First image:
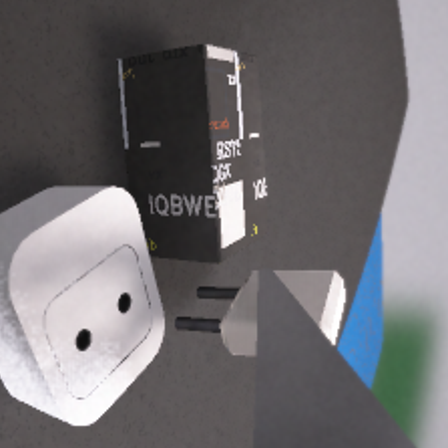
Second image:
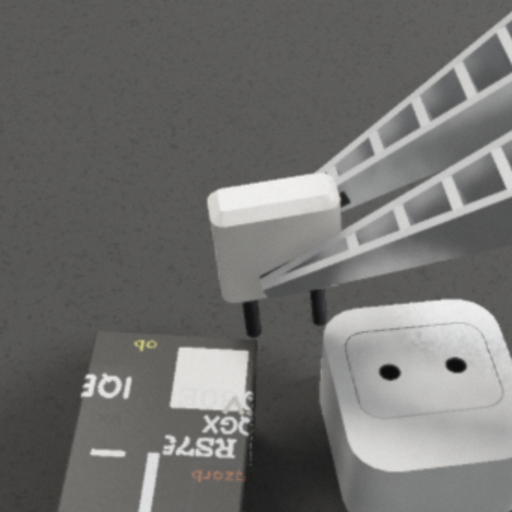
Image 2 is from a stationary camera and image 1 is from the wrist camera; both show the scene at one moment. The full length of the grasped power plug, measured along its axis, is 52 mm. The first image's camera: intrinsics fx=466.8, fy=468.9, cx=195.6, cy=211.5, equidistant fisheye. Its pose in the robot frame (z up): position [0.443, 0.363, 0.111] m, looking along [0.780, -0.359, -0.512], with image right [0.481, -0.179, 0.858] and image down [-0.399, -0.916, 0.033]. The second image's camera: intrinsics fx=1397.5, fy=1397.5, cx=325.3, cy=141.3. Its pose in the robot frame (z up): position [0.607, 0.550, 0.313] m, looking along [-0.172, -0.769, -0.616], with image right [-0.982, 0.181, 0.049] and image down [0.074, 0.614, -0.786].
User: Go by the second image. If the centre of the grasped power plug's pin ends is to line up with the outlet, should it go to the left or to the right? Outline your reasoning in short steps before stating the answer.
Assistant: Tip at [287, 327], outlet at [423, 368]
Gap along the axis ≈ 3.0 mm
Pushed straight in, it lands at [286, 334]
Its miss has a component of 138.6 px to the left
Scale that way ≈ 3.56 px/mm
Offset = 138.6 / 3.56 = 38.9 mm
Answer: right

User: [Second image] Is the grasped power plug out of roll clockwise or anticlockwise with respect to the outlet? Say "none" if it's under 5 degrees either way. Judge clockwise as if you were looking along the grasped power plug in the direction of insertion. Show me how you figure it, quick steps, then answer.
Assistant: Across its tip, its midline runs from [246, 334] to [327, 320]
Matched to the outlet, that would run from [246, 334] to [327, 320]
So it's rolled about 0°
Answer: none

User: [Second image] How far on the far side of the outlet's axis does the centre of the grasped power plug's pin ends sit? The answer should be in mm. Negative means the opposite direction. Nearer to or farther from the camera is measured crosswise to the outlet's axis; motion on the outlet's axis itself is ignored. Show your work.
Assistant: The second image: tip at [287, 327], outlet at [423, 368]
The first image: tip at [188, 306], outlet at [105, 320]
Let g be the gap along the axis, d the offset away from the second image's camera, and s the offset to the right in the second image
s ≈ -39.0 mm
In the second image it looks 5.9 mm out along the axis: 0.68 g + 0.73 d + 0.05 s = 5.9
In the first image it looks -10.9 mm across the axis (down is positive): 0.89 d + 0.46 s = -10.9
Solving: g = 3.1 mm, d = 7.9 mm
Answer: 7.9

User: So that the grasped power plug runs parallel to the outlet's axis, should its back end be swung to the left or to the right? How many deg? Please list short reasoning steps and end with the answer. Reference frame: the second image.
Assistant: Tip at [287, 327]
50 mm back along its center line: [273, 197]
If it were straight, that would be at [293, 192]
The difference has a component of 19.4 px to the left
At about 3.84 px/mm, that's 19.4 / 3.84 = 5.1 mm
Its back end leans asin(5.1 / 50) = 6° that way, so its tip points to the right
Answer: right, 6 degrees

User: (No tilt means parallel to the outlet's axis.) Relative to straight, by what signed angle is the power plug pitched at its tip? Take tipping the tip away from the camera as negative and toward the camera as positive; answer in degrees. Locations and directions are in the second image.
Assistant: -3°

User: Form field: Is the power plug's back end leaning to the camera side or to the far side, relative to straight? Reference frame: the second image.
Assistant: The back end leans 3° to the camera side.

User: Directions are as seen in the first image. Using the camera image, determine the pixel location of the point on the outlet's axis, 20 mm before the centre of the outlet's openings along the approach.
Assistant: [163, 333]

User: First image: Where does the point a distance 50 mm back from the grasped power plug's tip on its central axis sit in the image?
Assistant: [332, 313]

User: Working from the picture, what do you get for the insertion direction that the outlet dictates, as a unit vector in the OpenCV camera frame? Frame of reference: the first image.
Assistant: [-0.86, -0.03, 0.51]

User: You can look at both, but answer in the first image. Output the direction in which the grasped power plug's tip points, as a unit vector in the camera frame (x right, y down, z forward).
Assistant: [-0.90, 0.03, 0.43]

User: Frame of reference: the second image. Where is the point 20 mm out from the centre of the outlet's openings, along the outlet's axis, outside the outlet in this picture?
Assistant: [429, 317]

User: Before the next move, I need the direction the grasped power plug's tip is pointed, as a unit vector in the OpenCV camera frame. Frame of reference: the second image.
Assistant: [0.06, 0.76, 0.65]

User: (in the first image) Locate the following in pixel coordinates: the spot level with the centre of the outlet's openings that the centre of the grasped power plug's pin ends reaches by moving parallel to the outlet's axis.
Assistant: [180, 305]

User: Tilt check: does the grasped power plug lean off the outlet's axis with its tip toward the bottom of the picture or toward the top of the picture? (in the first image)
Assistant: down

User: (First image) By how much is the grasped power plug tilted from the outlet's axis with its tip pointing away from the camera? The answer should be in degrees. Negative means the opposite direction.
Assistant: -4
